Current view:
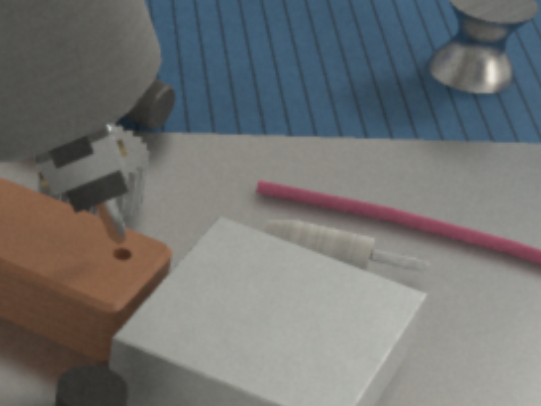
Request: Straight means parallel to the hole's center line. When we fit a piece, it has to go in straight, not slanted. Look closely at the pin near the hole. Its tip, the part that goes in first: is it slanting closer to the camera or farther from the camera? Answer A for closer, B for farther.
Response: B

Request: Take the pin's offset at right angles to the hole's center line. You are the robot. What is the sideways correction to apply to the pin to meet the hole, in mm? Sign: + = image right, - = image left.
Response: +1.1 mm

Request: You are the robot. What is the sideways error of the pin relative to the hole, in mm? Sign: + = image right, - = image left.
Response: -1.1 mm

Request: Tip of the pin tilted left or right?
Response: Right
